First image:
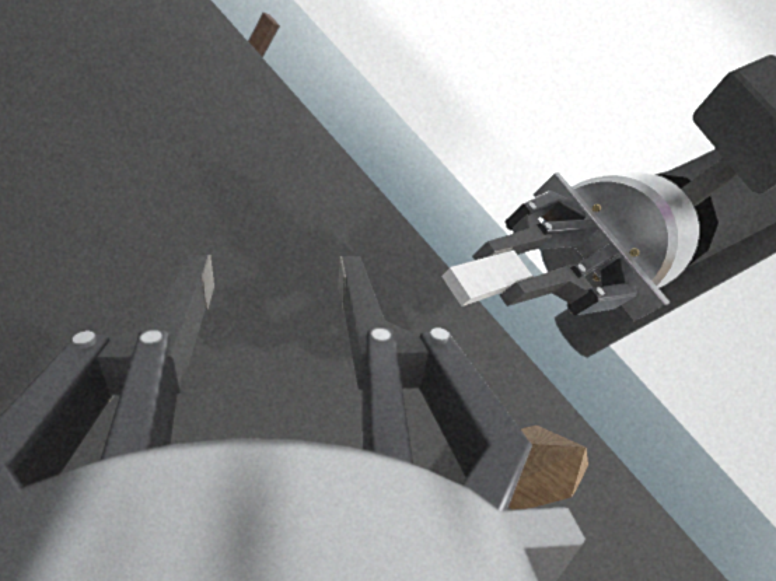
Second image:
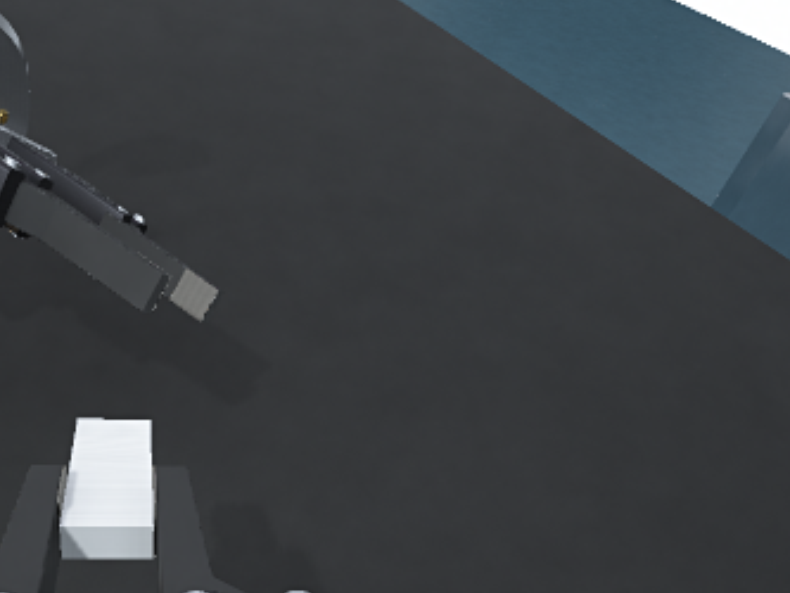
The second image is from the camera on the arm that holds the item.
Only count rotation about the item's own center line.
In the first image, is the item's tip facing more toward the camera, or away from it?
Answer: Toward
